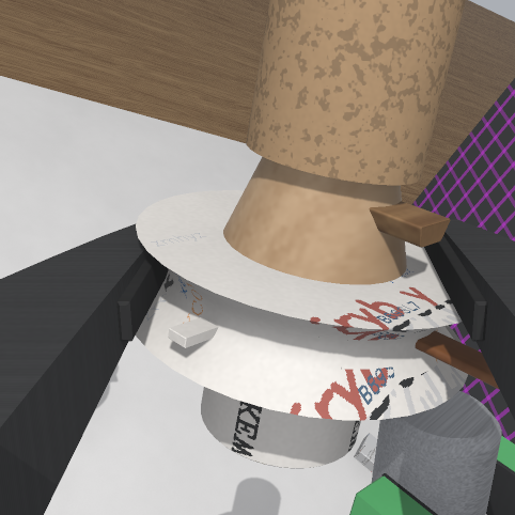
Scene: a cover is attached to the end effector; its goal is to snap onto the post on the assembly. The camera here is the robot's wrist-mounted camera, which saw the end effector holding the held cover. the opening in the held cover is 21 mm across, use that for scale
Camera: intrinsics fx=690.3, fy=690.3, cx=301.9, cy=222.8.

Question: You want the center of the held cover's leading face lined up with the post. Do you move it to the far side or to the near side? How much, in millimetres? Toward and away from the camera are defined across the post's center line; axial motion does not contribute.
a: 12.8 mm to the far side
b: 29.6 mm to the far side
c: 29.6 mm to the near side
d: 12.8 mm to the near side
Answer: a

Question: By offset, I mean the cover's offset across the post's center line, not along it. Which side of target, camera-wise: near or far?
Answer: Near.

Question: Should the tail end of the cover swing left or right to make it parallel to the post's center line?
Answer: Left

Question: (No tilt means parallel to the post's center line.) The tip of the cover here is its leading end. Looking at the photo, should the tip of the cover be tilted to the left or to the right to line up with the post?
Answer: To the right.
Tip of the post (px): (442, 409)
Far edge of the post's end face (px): (440, 385)
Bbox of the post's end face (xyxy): [394, 384, 491, 438]
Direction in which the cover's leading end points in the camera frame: [-0.19, 0.94, 0.30]
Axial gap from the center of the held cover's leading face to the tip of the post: 1.4 mm
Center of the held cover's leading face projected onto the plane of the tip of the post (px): (278, 425)
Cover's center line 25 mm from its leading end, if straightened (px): (292, 272)
